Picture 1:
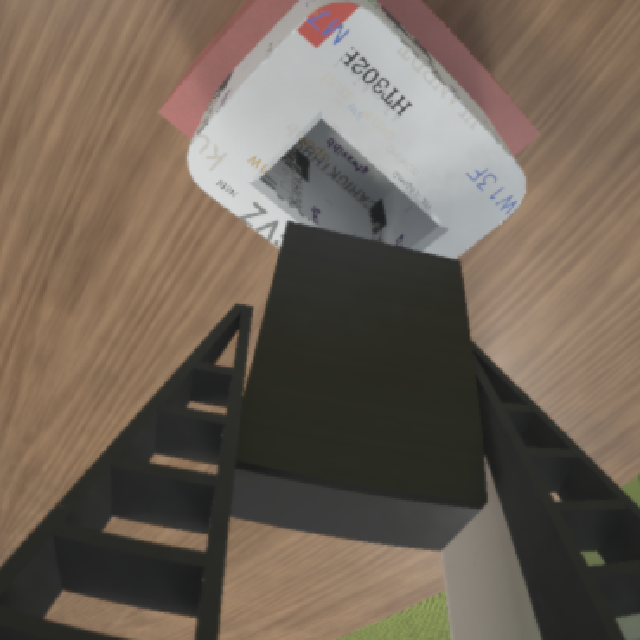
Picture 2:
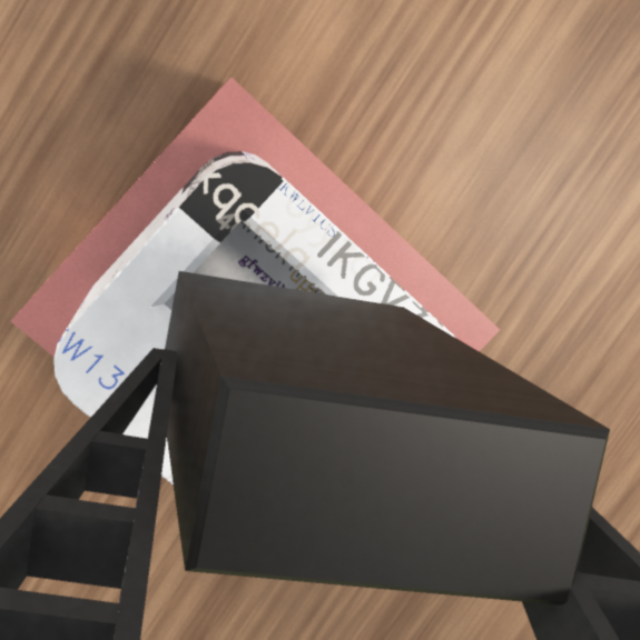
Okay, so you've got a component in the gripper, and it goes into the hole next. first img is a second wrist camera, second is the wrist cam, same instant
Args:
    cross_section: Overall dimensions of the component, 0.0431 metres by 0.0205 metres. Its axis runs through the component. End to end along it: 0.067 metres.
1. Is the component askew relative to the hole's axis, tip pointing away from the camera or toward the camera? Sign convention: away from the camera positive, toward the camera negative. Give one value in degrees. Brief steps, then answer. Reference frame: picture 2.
If it were straight, the component would be seen about 18° from end-on
It's seen about 18° from end-on
Its tail end leans 18 - 18 = 0°
Answer: 0

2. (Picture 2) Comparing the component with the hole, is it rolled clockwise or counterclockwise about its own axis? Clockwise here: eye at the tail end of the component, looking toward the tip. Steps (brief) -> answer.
Across its tip, its midline runs from [273, 389] to [292, 293]
Matched to the hole, that would run from [249, 378] to [316, 304]
So it's rolled about 32° counterclockwise
Answer: Counterclockwise

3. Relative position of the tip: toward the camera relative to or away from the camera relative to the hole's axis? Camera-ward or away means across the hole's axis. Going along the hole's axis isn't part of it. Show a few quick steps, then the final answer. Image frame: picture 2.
Picture 2: tip at [282, 341], hole at [283, 336]
Picture 1: tip at [364, 270], hole at [352, 206]
Let g be the gap along the axis, d the offset away from picture 2's camera, and s the offset to the right in picture 2
s ≈ -0.6 mm
In picture 2 it looks 0.9 mm out along the axis: 0.3 g + 0.95 d + 0.01 s = 0.9
In picture 1 it looks 16.2 mm out along the axis: 0.51 g - 0.84 d + 0.17 s = 16.2
Solving: g = 22.1 mm, d = -6.0 mm
Answer: Toward

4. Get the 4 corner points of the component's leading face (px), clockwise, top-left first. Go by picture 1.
[290, 222], [455, 260], [430, 313], [278, 279]

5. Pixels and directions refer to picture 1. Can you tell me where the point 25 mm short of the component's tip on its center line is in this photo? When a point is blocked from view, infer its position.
[360, 342]

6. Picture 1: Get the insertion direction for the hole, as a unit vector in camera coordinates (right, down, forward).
[0.01, -0.54, 0.84]

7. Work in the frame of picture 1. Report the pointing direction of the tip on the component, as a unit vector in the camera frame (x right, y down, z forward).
[0.11, -0.57, 0.81]

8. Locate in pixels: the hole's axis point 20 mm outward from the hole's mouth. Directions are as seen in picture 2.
[294, 366]

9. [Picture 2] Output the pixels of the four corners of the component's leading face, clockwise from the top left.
[182, 275], [396, 309], [377, 403], [164, 374]

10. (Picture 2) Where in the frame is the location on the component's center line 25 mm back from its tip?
[314, 381]

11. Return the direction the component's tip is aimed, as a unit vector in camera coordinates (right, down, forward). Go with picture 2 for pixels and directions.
[-0.16, -0.12, 0.98]

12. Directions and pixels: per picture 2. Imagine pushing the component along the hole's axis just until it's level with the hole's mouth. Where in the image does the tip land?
[272, 311]

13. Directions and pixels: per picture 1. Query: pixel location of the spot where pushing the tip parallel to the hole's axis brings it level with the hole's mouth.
[360, 223]
